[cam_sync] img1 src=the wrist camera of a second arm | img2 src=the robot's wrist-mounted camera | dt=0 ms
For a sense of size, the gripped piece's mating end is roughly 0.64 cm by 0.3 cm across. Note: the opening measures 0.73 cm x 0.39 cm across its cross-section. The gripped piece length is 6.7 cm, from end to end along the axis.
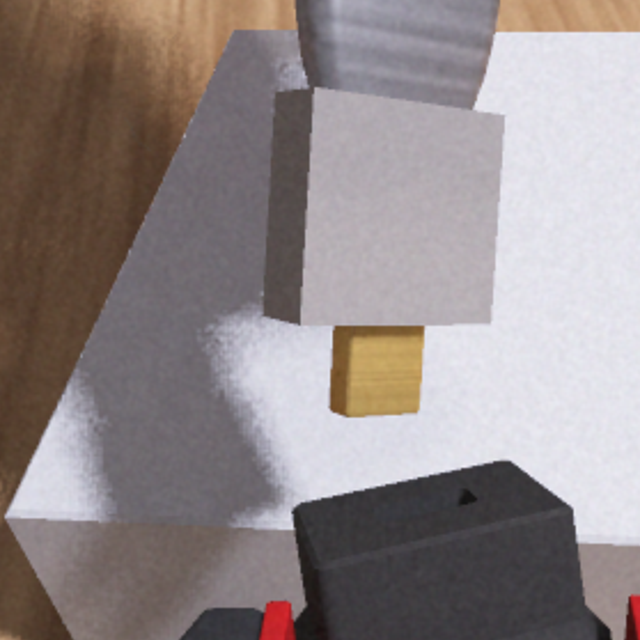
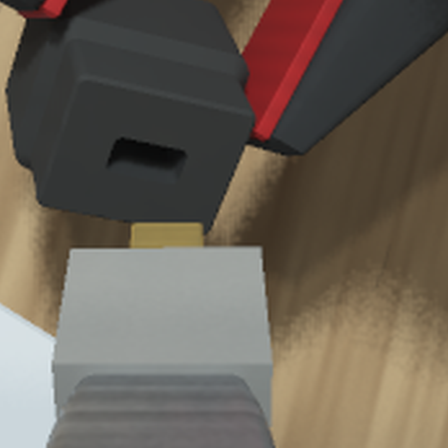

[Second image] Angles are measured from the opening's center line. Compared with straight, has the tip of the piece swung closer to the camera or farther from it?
farther
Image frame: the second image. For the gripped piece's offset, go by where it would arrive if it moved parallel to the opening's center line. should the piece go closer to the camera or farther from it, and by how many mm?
closer to the camera, 4.1 mm
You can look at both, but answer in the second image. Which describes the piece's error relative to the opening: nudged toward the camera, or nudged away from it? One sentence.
It's nudged away from the camera.
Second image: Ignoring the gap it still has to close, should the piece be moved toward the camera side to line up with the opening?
Yes
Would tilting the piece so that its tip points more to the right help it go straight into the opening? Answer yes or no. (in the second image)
no
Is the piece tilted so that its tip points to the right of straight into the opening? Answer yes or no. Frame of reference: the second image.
yes
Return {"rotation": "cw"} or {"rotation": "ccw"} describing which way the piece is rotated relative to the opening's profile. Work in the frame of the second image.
{"rotation": "ccw"}
